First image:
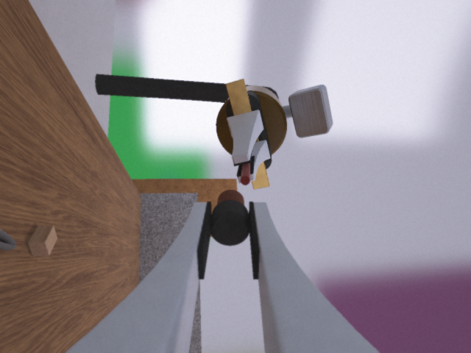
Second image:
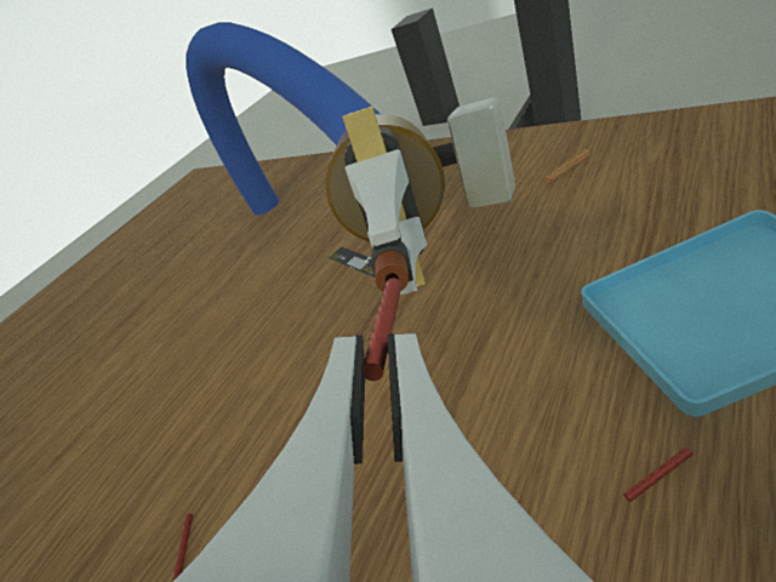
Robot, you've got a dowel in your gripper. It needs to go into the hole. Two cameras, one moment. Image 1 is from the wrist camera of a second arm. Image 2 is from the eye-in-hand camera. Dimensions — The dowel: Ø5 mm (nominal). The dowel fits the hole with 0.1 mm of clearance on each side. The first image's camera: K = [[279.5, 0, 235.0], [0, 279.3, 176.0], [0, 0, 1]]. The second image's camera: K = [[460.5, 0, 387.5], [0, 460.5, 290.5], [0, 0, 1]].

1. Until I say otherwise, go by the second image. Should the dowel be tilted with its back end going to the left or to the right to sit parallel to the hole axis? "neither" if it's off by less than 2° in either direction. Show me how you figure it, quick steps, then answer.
Leading end at (393,285)
30 mm back along its center line: (381,336)
If it were straight, that would be at (399,338)
The difference has a component of 17.8 px to the left
At about 3.97 px/mm, that's 17.8 / 3.97 = 4.5 mm
Its back end leans asin(4.5 / 30) = 9° that way, so its leading end points to the right
Answer: Right
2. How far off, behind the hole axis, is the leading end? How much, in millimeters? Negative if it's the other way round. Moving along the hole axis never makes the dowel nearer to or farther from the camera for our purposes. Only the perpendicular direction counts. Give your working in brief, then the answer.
The second image: leading end at (393,285), hole at (392,279)
The first image: leading end at (245,180), hole at (230,201)
Let g be the gap along the axis, d the offset away from the second image's camera, and s the offset to the right in the second image
s ≈ 0.4 mm
In the second image it looks 2.0 mm out along the axis: 0.43 g + 0.9 d = 2.0
In the first image it looks 10.9 mm out along the axis: 0.45 g - 0.21 d + 0.87 s = 10.9
Solving: g = 20.0 mm, d = -7.3 mm
Answer: -7.3
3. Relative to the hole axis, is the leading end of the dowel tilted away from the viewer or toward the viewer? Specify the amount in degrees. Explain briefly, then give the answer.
Leading end at (393,285)
30 mm back along its center line: (381,336)
If it were straight, that would be at (399,338)
The difference has a component of 2.2 px toward the viewer
At about 3.37 px/mm, that's 2.2 / 3.37 = 0.7 mm
Its back end leans asin(0.7 / 30) = 1° that way, so its leading end points away from the viewer
Answer: Away, 1°
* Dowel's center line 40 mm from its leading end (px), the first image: (246,165)
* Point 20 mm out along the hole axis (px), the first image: (231,184)
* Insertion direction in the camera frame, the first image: [0.00, 0.37, -0.93]
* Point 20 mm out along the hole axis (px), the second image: (394,306)
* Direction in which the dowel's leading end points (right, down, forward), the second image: [0.12, -0.44, 0.89]
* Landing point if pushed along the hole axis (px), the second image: (391,260)
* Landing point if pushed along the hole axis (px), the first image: (246,197)
